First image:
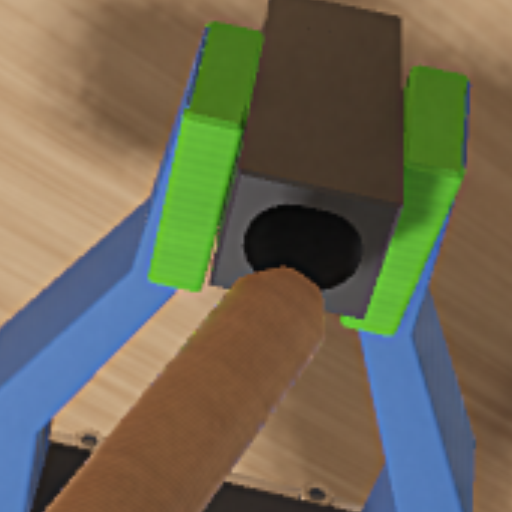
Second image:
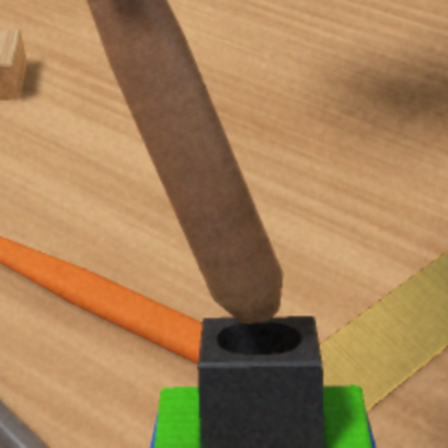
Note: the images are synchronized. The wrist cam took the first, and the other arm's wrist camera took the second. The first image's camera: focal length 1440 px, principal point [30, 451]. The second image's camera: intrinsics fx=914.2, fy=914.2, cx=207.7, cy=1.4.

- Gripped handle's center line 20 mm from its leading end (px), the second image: [198, 171]
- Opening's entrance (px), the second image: [259, 338]
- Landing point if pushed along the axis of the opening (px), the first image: [297, 267]
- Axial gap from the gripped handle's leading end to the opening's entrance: 4 mm
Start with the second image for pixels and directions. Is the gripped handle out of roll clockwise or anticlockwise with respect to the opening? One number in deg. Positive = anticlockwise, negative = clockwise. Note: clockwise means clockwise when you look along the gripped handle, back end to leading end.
-16.0
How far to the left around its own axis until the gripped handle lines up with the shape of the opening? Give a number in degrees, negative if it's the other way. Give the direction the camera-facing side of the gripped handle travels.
-16.0
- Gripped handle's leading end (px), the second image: [258, 311]
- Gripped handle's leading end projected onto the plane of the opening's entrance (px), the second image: [259, 346]
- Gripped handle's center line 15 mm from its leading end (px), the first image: [221, 387]
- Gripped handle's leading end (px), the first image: [294, 292]
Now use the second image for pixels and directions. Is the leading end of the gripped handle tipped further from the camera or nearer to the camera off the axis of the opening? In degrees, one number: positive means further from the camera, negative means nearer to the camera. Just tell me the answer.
8.3
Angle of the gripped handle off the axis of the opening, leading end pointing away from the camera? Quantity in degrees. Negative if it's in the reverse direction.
8.3
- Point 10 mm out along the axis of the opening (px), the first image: [296, 306]
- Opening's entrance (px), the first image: [302, 248]
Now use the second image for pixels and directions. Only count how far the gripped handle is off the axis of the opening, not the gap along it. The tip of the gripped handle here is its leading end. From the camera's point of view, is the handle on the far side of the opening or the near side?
The near side
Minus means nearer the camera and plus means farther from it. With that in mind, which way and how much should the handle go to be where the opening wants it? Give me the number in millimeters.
+2 mm
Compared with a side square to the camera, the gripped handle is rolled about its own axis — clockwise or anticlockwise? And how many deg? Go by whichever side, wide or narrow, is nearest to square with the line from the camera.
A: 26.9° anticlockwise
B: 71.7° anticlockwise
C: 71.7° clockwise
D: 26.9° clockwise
D
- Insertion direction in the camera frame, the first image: [0.20, -0.60, 0.77]
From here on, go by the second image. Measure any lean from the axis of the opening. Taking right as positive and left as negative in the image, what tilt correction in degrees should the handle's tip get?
-19.1°
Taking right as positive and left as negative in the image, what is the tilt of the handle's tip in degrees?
19.1°
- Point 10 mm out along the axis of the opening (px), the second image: [256, 261]
